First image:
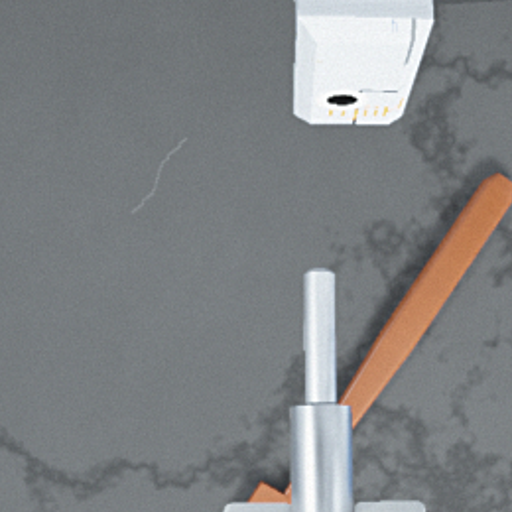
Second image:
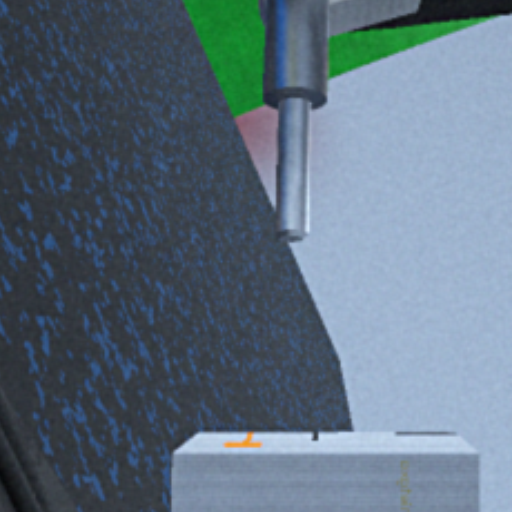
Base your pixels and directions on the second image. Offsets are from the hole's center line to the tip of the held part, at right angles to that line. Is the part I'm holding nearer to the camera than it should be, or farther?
It's farther than it should be.
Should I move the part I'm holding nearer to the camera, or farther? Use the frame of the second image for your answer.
I should move it nearer.
